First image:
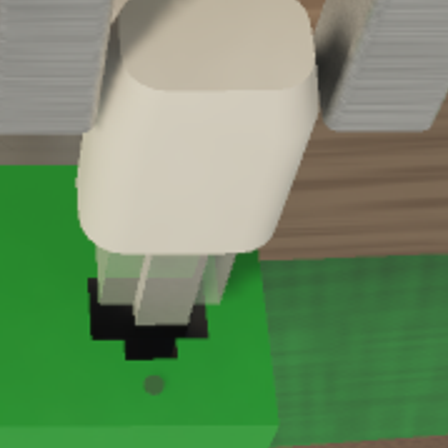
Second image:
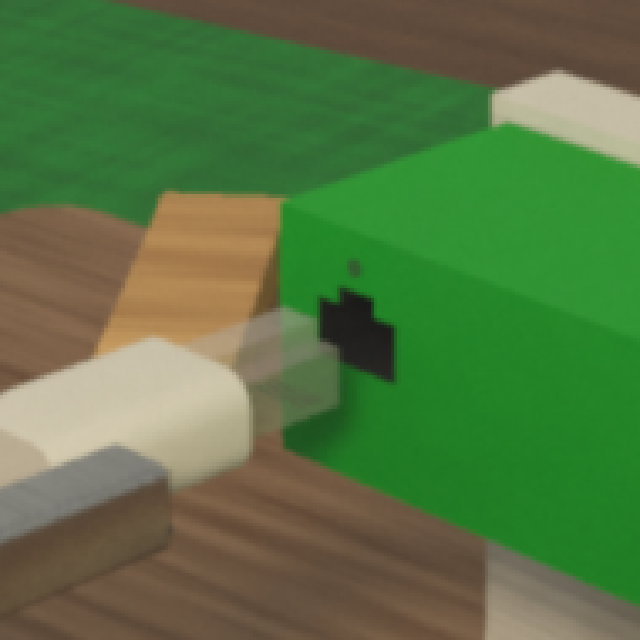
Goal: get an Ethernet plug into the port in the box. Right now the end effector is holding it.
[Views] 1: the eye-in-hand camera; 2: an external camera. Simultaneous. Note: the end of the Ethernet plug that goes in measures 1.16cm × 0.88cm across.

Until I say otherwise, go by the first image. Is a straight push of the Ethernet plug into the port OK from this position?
Yes. It's lined up and straight, so guide it straight in.

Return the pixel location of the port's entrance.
(147, 308)

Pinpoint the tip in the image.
(156, 274)

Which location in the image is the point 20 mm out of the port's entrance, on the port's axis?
(170, 214)

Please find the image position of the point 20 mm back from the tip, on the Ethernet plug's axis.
(182, 172)

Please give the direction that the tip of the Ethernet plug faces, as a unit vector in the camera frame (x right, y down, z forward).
[0.01, 0.51, 0.86]

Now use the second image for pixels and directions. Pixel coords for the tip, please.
(302, 360)

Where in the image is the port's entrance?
(356, 339)

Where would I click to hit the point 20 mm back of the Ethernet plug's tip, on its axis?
(161, 414)

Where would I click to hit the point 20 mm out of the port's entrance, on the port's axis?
(219, 393)

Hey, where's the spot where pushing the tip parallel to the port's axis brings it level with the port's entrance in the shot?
(356, 339)

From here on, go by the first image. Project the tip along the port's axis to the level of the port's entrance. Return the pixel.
(148, 309)
